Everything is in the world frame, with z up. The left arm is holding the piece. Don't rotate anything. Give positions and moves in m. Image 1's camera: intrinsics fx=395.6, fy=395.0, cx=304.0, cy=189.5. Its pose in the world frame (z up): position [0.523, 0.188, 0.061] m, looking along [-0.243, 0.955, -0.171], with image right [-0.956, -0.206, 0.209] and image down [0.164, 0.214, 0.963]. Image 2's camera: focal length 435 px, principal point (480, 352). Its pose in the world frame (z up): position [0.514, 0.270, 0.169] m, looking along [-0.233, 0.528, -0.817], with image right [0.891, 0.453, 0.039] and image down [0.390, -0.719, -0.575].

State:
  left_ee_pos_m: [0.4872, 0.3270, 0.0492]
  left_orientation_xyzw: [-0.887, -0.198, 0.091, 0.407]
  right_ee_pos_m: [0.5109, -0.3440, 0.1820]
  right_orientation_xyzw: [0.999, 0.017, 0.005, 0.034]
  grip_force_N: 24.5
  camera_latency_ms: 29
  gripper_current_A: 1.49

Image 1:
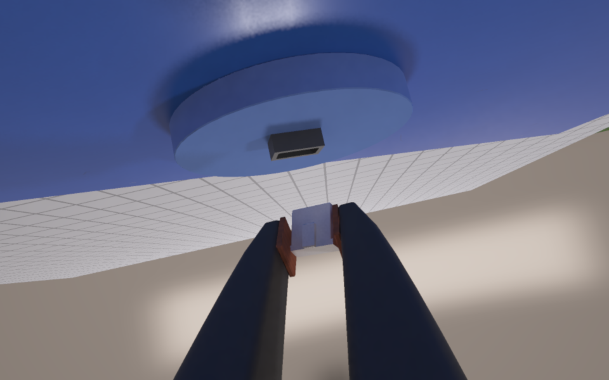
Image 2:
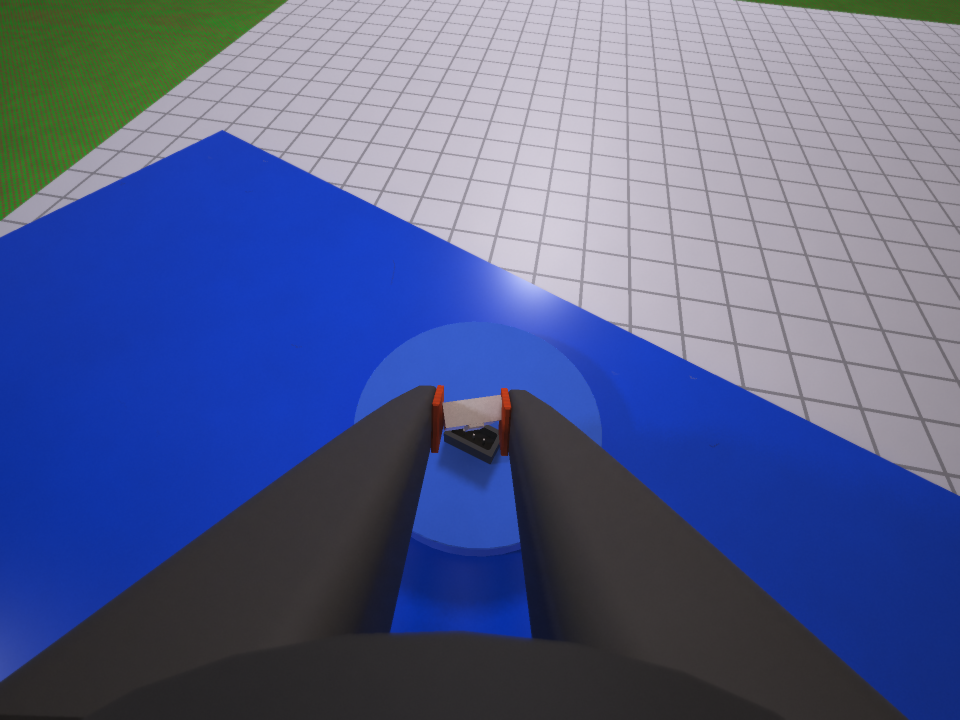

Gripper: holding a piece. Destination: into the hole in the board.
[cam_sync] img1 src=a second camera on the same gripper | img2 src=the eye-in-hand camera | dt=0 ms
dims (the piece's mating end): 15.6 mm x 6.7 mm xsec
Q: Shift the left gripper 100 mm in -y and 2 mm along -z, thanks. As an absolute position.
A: [0.4872, 0.2270, 0.0472]
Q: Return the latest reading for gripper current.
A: 1.49 A
